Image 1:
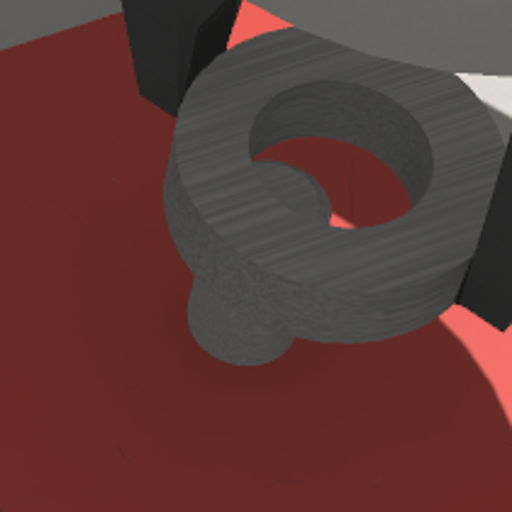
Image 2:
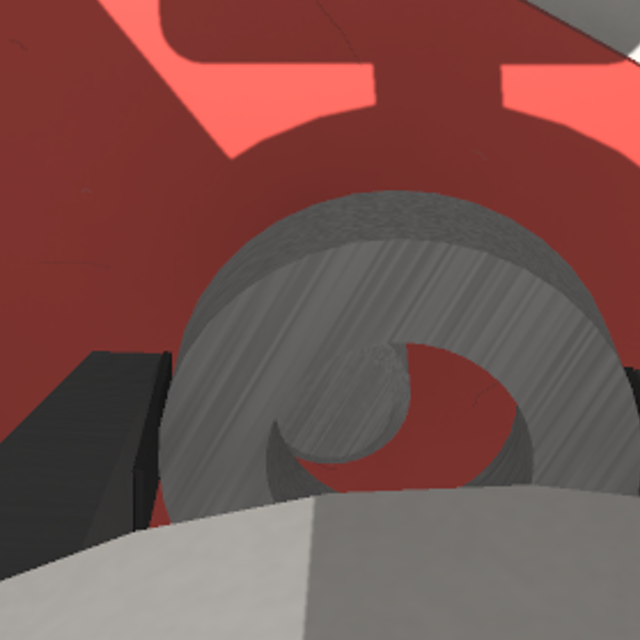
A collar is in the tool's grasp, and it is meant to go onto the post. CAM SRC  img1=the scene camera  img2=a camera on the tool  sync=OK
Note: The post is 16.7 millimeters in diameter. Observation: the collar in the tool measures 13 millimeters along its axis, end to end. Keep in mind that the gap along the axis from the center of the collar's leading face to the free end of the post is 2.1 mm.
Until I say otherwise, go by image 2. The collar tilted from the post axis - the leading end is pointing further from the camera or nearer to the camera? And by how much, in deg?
further, 2 degrees

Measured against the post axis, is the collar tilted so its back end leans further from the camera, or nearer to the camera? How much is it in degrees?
nearer, 2 degrees

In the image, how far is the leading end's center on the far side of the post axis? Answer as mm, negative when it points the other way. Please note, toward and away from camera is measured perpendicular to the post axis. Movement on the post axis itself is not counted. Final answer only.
-2

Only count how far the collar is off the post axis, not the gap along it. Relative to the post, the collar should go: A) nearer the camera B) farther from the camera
B
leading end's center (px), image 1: [323, 207]
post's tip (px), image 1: [273, 200]
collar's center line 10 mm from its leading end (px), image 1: [337, 164]
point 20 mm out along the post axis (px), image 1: [295, 115]
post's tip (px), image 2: [329, 403]
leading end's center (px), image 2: [395, 397]
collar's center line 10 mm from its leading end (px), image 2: [398, 449]
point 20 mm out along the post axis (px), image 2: [327, 521]
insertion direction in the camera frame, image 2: [0.02, -0.31, 0.95]
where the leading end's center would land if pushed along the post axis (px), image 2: [394, 386]
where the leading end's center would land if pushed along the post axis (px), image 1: [321, 215]

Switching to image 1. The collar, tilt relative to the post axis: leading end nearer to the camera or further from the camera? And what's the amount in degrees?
nearer, 2 degrees

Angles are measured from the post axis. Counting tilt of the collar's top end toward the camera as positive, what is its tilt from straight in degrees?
-2°
